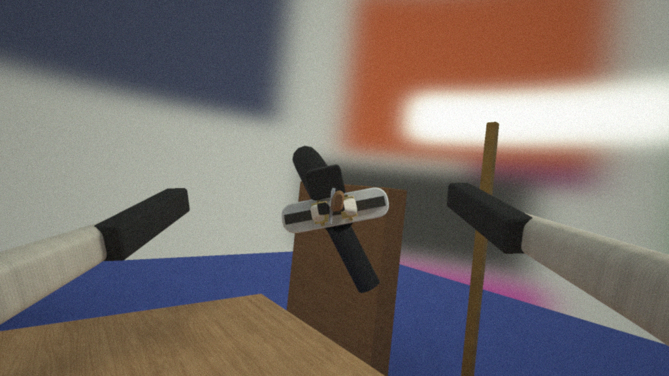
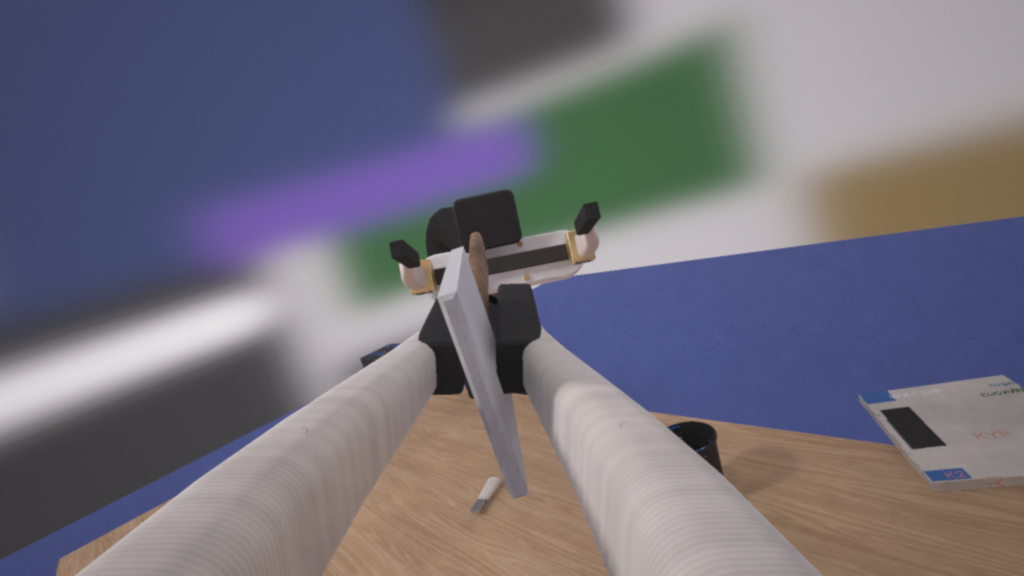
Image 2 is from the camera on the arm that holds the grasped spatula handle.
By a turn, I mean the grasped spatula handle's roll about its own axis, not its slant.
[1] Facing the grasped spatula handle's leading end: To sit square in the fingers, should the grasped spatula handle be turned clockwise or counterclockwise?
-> Counterclockwise
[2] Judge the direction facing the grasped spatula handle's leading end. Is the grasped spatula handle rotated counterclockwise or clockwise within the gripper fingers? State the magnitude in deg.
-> Clockwise, 16.8°
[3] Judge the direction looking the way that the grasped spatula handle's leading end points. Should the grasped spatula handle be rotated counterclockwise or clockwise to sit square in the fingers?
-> Clockwise
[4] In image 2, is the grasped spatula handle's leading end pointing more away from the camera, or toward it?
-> Away
